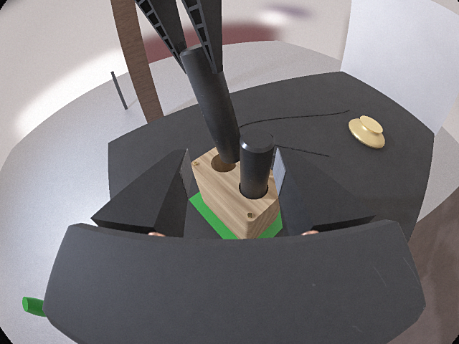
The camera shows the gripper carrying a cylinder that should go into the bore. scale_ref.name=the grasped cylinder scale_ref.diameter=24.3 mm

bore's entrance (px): (224, 162)
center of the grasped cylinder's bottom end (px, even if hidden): (232, 155)
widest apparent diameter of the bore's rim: 26 px
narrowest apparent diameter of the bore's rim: 19 px
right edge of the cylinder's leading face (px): (243, 153)
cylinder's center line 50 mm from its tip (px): (218, 112)
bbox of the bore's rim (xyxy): [210, 152, 237, 172]
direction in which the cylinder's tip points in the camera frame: [0.22, 0.62, 0.75]
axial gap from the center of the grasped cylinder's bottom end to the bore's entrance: 12.1 mm
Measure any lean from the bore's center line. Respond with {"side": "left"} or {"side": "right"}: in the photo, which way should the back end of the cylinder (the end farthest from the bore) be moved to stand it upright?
{"side": "right"}
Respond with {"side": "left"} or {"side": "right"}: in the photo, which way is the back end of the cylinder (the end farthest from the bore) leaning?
{"side": "left"}
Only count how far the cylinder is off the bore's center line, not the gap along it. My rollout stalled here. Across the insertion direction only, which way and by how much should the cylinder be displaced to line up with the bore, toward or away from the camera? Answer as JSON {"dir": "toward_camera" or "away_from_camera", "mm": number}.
{"dir": "away_from_camera", "mm": 3.6}
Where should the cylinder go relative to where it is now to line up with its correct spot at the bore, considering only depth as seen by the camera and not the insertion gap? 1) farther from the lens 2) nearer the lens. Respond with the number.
1
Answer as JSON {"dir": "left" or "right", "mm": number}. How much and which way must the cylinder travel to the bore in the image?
{"dir": "left", "mm": 9.3}
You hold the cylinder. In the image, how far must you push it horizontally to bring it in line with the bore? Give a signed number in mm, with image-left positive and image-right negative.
+9.3 mm
